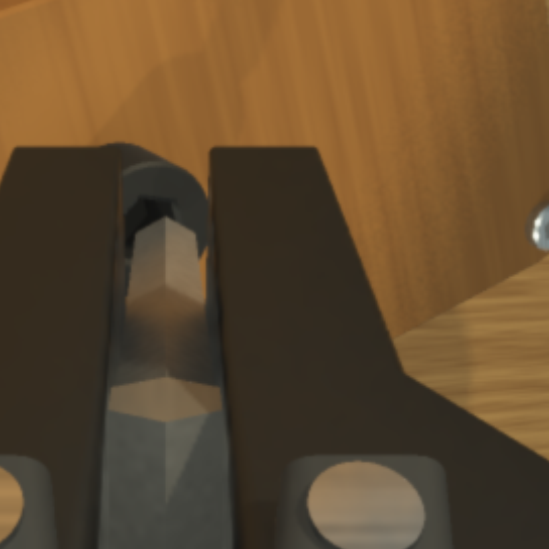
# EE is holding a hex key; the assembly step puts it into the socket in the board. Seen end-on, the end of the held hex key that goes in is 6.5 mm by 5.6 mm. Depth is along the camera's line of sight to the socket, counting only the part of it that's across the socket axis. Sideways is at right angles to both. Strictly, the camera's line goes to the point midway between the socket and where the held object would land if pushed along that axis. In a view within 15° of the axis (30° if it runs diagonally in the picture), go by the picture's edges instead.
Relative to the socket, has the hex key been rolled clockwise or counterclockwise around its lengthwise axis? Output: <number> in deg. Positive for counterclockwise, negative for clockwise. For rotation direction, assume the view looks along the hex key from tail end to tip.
-16
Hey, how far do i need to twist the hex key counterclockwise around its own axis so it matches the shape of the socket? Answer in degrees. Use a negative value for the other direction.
+16
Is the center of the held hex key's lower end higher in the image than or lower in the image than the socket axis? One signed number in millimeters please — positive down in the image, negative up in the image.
+0.6
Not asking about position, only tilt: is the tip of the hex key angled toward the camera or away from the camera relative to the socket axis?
Away
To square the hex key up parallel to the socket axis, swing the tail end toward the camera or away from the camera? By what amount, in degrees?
26° away
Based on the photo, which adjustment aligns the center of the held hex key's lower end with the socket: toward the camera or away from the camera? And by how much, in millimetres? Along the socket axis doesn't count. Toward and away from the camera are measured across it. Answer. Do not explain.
0.2 mm away
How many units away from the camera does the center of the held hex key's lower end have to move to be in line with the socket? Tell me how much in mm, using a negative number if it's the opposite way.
+0.2
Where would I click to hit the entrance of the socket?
[150, 231]
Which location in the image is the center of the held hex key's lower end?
[165, 249]
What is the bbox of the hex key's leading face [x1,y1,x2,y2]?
[135, 217, 195, 280]
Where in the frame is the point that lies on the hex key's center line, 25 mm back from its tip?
[165, 323]
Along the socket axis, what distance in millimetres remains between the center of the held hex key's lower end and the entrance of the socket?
4.4 mm
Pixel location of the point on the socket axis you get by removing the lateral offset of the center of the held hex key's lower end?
[170, 245]
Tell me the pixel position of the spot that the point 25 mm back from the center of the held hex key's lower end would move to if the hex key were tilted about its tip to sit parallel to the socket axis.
[314, 349]
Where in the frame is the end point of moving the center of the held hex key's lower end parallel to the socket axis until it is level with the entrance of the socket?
[145, 235]
